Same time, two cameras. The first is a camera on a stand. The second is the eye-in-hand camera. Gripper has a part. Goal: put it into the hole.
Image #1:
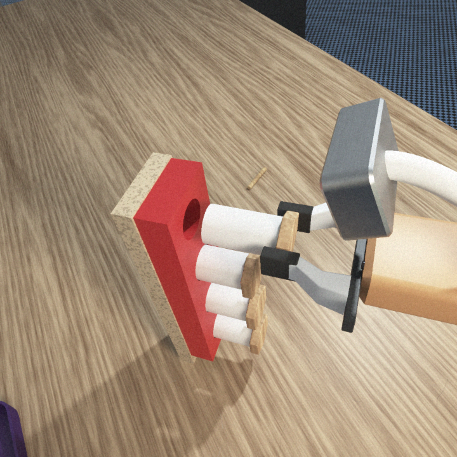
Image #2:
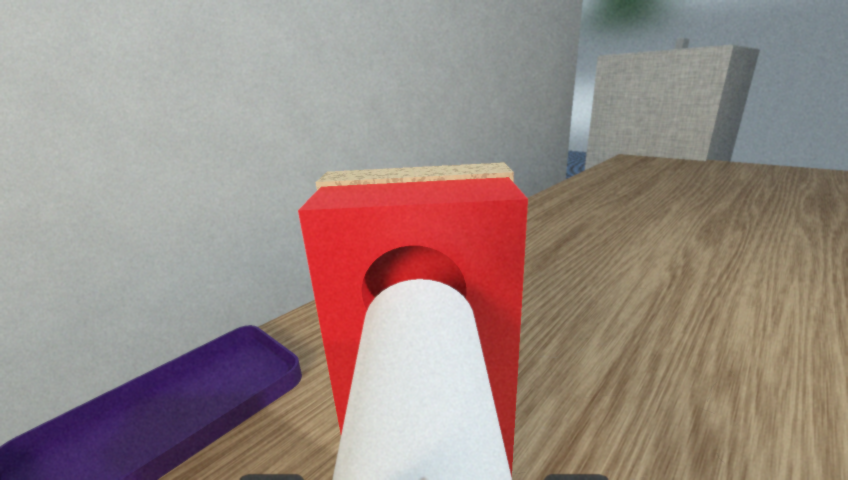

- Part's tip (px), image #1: (208, 223)
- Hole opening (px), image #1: (192, 219)
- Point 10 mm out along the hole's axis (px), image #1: (205, 221)
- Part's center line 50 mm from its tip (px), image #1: (281, 238)
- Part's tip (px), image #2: (419, 327)
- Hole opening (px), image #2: (414, 293)
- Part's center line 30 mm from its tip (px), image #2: (421, 433)
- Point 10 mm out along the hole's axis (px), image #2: (413, 314)
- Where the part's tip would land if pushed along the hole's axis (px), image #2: (420, 302)
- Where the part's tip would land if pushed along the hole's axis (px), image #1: (193, 220)
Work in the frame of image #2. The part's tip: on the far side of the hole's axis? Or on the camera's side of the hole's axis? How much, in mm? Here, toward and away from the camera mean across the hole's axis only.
Far side, 2.9 mm
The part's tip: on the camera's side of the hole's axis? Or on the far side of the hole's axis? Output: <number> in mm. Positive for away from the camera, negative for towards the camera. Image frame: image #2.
2.9
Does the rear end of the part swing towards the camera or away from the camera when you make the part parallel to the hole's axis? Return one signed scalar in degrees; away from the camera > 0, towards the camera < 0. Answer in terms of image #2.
-2
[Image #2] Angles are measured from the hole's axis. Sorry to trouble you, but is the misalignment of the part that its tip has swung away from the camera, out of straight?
No
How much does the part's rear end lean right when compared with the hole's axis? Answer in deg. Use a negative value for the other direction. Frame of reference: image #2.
1
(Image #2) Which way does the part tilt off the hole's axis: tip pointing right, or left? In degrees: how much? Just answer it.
Left, 1°
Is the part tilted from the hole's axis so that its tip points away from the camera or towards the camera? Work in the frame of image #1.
Towards
